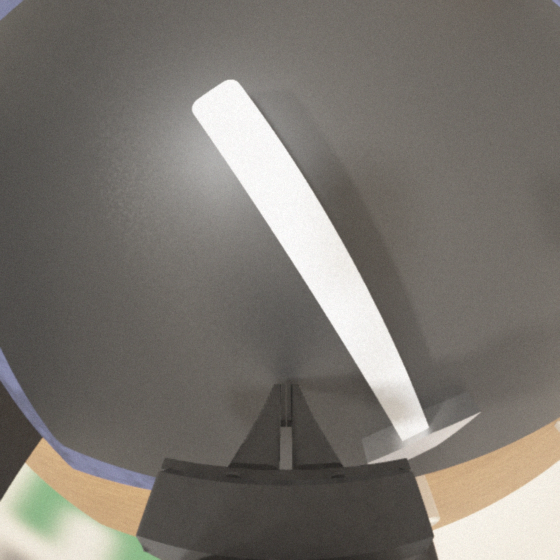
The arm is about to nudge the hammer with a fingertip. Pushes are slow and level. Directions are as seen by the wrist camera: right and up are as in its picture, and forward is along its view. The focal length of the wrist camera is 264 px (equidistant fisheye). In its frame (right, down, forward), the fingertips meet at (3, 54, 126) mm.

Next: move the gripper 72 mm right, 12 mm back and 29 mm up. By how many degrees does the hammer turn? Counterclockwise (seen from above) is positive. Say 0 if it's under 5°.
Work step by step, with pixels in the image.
The push goes from (286, 387) to (431, 331).
In the image, it goes mostly right.
The center of mass is at (407, 425). Projected to the push's height, it's at (405, 419).
The push's line passes above the center of mass.
Pushing right, above the center of mass, turns it clockwise.
Answer: -34

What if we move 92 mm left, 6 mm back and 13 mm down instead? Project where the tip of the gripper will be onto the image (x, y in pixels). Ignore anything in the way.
(123, 399)
